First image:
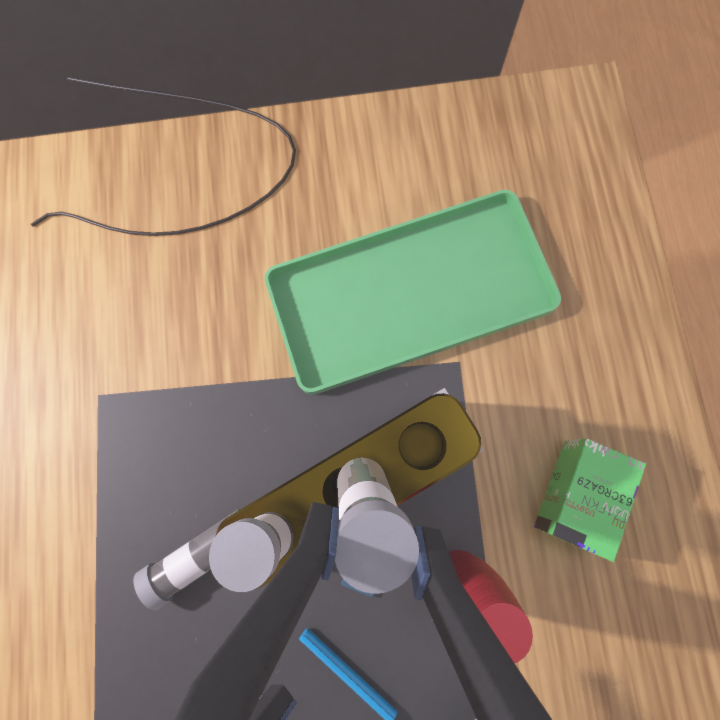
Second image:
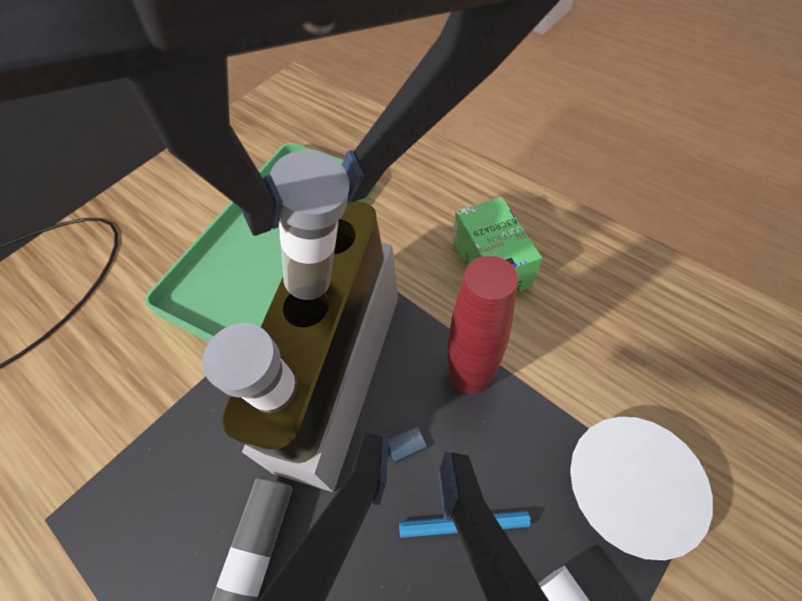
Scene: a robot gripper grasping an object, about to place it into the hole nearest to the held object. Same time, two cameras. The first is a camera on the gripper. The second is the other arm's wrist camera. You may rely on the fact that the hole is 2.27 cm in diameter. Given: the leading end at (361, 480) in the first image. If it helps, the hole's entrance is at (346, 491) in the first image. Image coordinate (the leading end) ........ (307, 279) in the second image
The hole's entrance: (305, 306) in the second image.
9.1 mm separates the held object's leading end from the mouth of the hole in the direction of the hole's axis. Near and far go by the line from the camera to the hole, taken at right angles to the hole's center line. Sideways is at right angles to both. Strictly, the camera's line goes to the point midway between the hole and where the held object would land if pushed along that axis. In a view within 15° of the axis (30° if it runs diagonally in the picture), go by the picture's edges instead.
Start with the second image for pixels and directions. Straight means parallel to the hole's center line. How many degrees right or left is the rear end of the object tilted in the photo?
12° right.
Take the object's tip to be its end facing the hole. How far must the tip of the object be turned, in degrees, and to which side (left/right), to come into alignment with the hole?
12 degrees, right
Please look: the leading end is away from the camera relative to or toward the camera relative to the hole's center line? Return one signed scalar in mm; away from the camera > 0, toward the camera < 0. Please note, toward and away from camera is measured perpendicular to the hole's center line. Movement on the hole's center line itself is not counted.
7.5
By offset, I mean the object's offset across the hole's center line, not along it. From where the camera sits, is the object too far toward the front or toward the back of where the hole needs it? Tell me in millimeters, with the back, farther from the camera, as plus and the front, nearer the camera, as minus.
+7.5 mm
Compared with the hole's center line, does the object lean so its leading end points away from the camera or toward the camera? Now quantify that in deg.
Away, 10 degrees
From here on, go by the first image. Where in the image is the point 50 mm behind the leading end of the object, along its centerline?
(370, 521)
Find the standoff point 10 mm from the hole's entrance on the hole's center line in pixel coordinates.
(343, 493)
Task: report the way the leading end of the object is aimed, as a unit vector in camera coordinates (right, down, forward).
[-0.06, -0.06, 1.00]
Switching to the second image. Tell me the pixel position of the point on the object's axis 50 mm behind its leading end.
(308, 222)
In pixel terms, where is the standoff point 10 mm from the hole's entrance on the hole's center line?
(300, 296)
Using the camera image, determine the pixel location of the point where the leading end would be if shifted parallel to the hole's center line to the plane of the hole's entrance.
(311, 288)
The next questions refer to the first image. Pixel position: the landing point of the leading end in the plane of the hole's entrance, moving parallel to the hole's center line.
(363, 479)
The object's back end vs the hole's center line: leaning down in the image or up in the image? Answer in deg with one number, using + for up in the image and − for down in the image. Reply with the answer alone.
-12
